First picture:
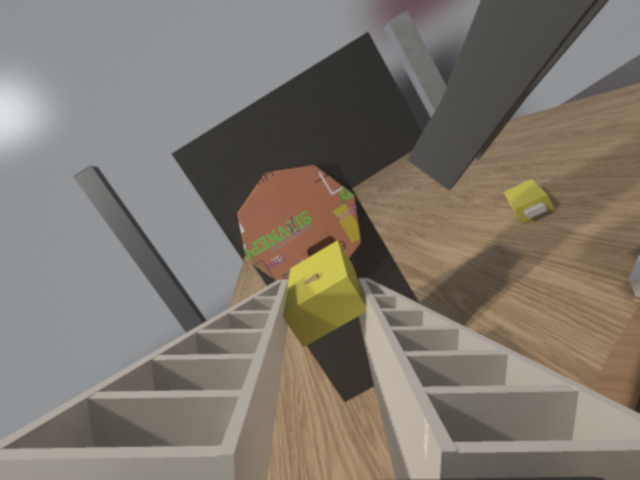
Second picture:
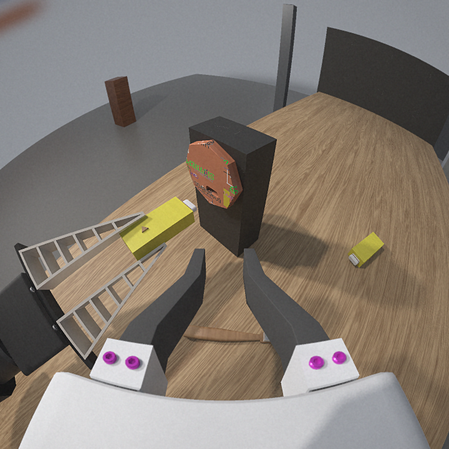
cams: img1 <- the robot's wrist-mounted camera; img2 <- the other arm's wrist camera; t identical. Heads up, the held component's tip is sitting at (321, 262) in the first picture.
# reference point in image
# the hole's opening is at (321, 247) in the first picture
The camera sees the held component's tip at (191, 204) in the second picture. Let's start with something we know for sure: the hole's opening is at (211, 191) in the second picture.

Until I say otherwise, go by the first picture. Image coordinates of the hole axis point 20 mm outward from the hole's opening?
(322, 255)

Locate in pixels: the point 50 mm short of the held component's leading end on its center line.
(323, 295)

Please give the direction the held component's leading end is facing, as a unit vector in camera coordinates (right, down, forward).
[0.00, -0.21, 0.98]

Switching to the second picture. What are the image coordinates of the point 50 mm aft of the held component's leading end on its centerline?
(145, 235)

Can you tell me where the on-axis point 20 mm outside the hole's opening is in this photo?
(195, 202)

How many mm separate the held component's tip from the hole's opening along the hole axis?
23.2 mm

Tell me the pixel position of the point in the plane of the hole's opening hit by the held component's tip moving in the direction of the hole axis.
(210, 192)

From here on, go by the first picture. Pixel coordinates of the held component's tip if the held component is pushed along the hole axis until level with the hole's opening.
(320, 252)

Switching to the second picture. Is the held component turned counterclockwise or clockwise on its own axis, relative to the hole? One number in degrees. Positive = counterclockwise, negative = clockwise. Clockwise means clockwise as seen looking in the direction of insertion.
0

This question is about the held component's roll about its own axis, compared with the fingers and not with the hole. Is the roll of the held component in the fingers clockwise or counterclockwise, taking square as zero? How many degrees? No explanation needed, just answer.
counterclockwise, 31 degrees

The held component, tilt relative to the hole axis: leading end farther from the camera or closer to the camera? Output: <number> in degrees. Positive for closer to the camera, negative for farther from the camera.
0

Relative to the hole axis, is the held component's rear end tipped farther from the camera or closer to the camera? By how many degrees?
0 degrees

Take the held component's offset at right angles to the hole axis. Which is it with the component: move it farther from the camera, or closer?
Move it closer to the camera, 2.7 mm.

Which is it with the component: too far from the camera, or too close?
Too far from the camera, 2.7 mm.
